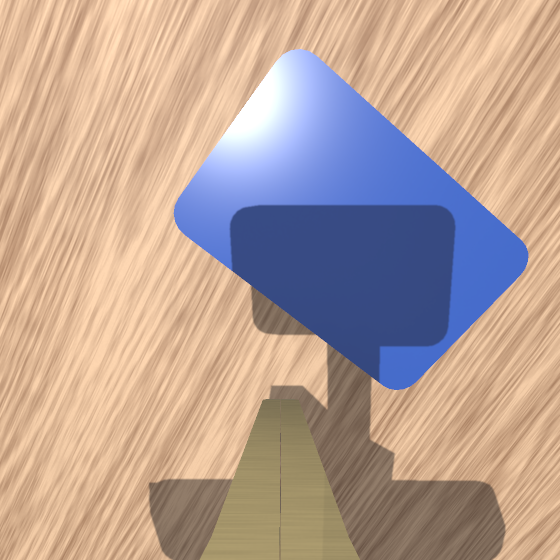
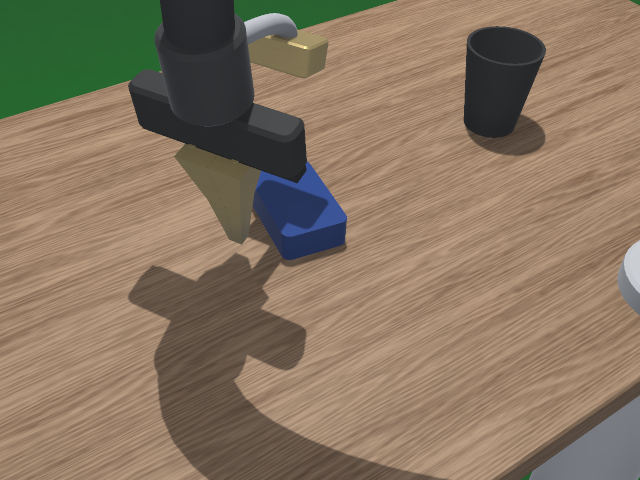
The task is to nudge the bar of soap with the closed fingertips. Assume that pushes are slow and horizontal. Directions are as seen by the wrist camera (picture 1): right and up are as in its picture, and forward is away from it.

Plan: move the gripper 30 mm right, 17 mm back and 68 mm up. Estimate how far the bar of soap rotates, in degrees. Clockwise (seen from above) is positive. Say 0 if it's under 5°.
-34

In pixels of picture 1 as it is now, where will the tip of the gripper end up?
(385, 189)

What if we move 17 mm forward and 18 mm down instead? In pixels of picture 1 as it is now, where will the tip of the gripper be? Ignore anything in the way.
(280, 441)

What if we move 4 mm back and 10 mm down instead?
(280, 444)

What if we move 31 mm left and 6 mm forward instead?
(190, 402)
